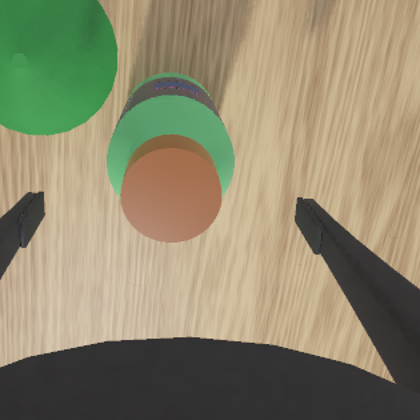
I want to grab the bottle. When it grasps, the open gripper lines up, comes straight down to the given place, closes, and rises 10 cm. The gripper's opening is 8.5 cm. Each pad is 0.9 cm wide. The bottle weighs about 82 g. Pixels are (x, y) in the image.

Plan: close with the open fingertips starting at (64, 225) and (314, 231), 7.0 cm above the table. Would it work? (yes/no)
no
